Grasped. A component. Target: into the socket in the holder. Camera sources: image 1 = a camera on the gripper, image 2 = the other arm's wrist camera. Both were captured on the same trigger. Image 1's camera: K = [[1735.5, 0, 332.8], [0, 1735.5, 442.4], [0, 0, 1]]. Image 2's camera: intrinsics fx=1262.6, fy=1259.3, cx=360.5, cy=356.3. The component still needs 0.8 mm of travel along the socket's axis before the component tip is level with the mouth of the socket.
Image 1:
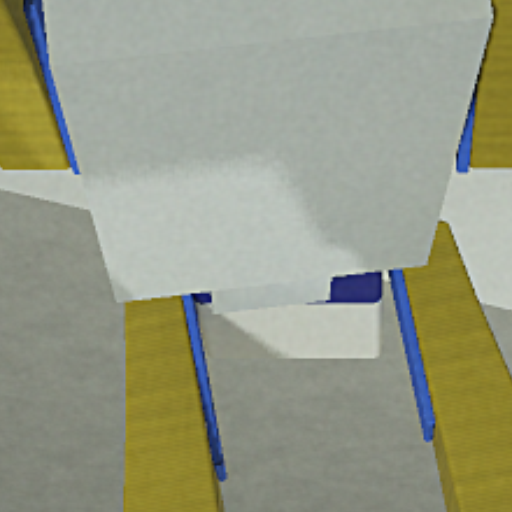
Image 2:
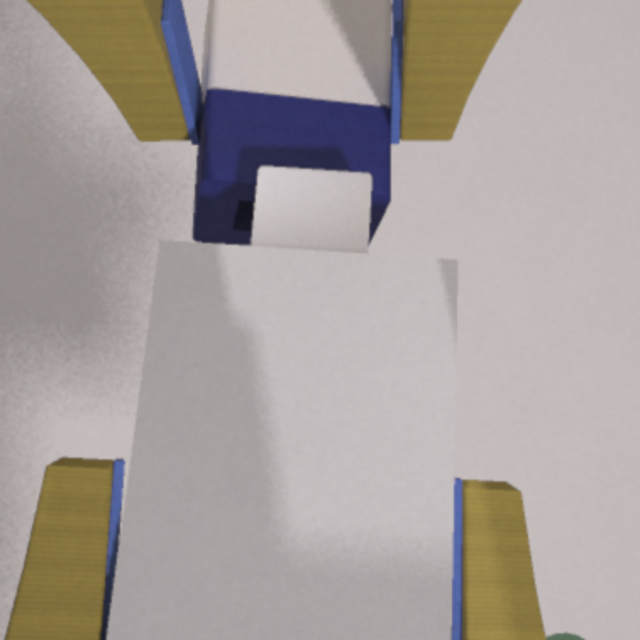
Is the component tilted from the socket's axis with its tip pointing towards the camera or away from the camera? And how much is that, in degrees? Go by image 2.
Away, 6°

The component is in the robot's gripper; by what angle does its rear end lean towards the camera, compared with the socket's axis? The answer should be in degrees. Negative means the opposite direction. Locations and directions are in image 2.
+6

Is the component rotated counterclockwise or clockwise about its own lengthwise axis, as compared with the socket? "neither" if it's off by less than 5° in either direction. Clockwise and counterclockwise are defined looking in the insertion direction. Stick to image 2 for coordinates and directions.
Counterclockwise

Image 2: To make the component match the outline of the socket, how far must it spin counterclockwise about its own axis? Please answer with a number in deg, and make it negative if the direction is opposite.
-8

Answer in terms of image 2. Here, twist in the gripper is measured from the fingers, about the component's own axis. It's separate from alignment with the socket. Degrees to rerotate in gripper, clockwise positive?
+8°

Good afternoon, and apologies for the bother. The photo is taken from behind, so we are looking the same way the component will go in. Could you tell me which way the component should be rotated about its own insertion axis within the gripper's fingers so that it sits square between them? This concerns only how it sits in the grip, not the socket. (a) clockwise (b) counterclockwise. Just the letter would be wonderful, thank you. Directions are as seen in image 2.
a

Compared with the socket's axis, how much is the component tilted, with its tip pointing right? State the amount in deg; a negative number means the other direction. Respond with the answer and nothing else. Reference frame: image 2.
+3

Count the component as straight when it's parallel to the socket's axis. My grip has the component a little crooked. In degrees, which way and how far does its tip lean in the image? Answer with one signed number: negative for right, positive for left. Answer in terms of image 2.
-3°

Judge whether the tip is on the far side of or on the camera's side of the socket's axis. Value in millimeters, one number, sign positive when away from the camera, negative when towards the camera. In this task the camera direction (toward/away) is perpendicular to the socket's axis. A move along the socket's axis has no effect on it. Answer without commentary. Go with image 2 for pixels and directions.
-10

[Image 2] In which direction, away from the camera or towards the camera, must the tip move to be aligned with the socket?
Away
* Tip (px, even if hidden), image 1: [266, 272]
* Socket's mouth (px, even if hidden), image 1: [283, 186]
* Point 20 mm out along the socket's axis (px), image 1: [273, 89]
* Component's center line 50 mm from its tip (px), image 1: [265, 58]
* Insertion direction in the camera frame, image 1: [0.02, 0.32, 0.95]
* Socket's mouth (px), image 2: [288, 220]
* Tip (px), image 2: [315, 188]
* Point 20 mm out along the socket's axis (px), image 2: [282, 385]
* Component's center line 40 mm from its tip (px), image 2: [288, 548]
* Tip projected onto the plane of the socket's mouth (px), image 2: [315, 182]
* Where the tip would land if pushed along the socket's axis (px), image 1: [266, 275]

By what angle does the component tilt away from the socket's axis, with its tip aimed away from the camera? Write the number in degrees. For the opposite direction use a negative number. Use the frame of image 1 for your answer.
+6

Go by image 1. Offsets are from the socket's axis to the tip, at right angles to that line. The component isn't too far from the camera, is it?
No, it isn't.

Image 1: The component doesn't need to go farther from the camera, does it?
Yes, it does.
